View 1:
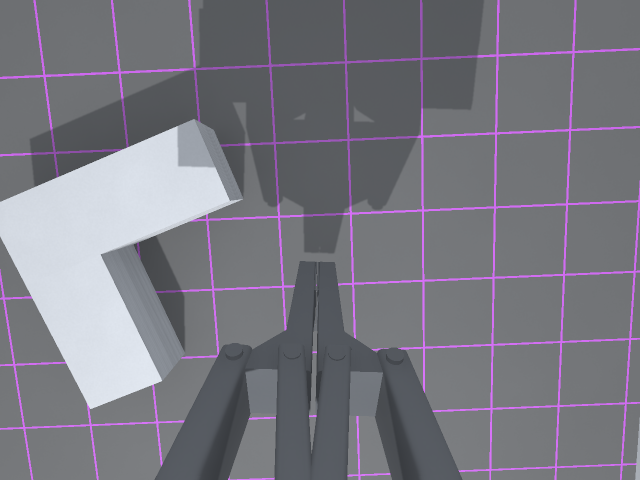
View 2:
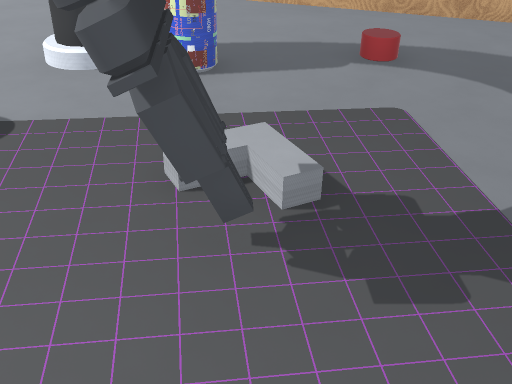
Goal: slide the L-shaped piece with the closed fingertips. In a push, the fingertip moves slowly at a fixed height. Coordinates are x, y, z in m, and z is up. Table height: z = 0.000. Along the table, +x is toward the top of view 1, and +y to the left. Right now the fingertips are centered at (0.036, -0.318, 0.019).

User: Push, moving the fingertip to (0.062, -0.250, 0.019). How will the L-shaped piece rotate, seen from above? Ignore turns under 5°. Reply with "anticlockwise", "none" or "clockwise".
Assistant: anticlockwise
